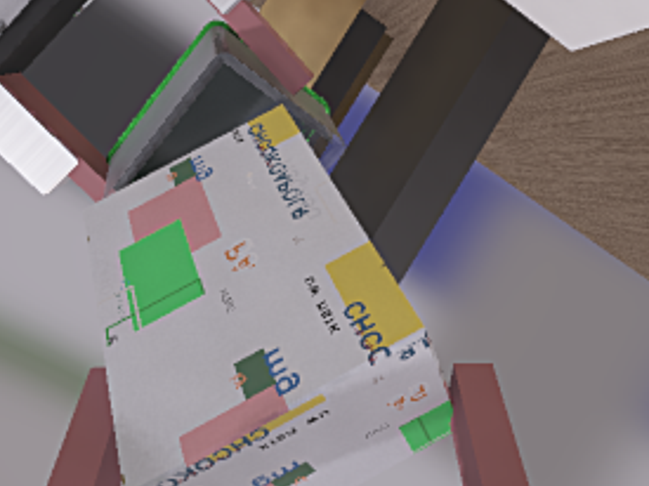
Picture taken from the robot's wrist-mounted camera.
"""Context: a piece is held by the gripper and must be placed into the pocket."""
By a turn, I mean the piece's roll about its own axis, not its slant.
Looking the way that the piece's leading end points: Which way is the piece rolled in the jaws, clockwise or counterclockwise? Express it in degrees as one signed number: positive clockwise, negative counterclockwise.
-19
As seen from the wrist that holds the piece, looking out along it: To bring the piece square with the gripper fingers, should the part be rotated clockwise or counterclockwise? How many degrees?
19° clockwise
